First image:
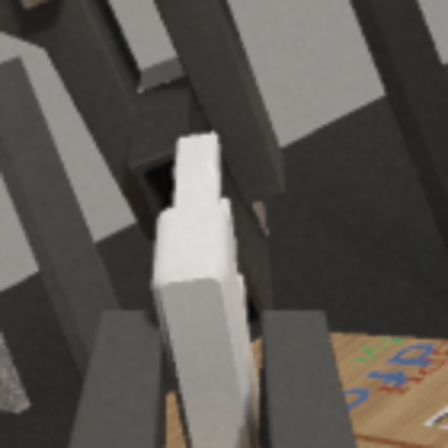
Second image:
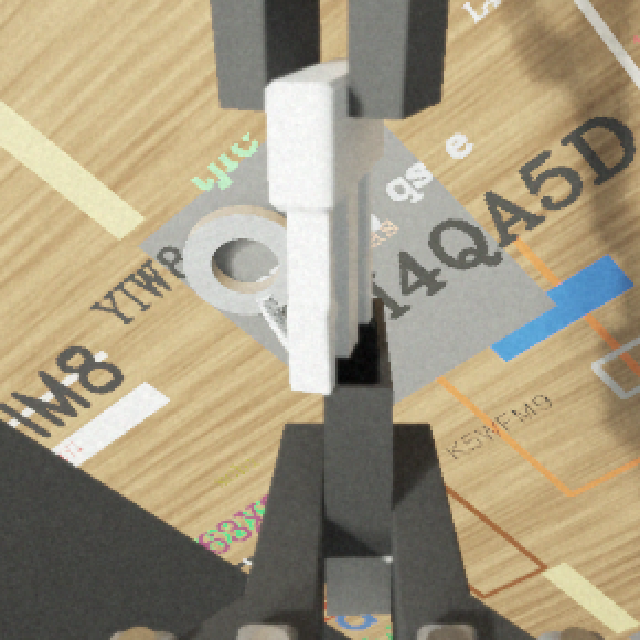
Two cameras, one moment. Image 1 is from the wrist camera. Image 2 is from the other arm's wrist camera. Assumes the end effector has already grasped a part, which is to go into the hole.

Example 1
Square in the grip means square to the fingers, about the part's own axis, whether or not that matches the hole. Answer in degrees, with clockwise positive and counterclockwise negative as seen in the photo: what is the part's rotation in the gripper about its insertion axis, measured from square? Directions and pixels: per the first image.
-9.2°
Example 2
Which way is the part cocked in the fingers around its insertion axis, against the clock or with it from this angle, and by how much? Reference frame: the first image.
Against the clock, 9.2°
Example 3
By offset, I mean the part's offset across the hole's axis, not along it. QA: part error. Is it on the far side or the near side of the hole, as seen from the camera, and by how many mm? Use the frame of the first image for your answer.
Near side, 6 mm
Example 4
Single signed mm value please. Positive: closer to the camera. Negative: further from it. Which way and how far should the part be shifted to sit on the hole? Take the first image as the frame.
-6
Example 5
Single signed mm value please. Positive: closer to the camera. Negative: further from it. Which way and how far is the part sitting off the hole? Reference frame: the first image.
6
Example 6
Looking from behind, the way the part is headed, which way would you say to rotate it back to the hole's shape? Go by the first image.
Counterclockwise.
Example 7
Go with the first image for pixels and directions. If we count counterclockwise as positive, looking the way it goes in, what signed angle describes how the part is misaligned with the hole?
-13.7°
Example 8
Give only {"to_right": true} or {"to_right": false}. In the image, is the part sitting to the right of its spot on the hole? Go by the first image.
{"to_right": true}
